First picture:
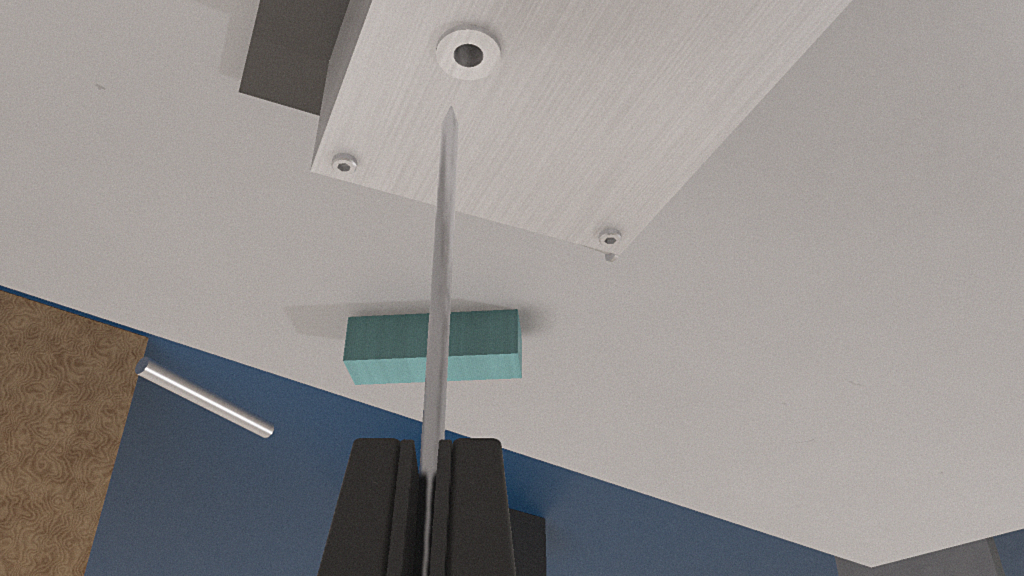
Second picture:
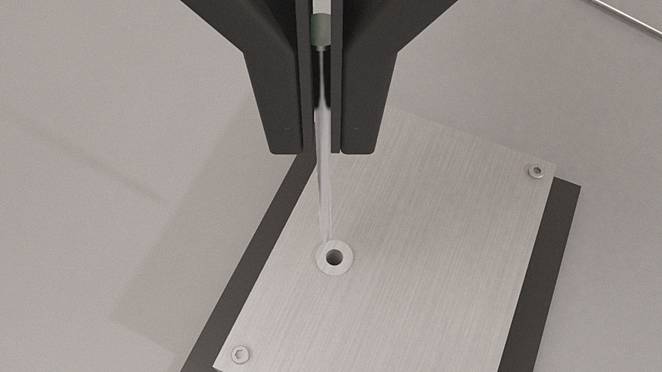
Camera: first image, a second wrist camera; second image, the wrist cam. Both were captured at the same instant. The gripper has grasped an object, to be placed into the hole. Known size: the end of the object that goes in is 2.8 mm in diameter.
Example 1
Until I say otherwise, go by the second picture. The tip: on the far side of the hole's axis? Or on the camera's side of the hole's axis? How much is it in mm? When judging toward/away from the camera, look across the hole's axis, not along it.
camera's side, 0.1 mm
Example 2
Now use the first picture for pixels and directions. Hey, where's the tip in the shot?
[451, 106]
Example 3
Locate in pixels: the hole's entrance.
[468, 55]
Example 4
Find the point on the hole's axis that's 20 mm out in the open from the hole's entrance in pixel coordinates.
[464, 143]
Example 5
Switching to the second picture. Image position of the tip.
[325, 242]
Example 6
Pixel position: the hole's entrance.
[334, 257]
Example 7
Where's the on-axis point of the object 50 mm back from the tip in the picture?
[323, 144]
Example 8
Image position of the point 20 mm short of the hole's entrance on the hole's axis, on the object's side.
[334, 230]
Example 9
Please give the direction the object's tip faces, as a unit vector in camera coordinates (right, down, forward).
[0.00, 0.46, 0.89]
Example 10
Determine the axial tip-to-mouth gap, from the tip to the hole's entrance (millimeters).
11.9 mm
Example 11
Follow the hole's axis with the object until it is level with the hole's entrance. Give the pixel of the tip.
[326, 257]
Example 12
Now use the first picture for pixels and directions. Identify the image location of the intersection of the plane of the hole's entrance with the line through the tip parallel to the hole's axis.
[453, 56]
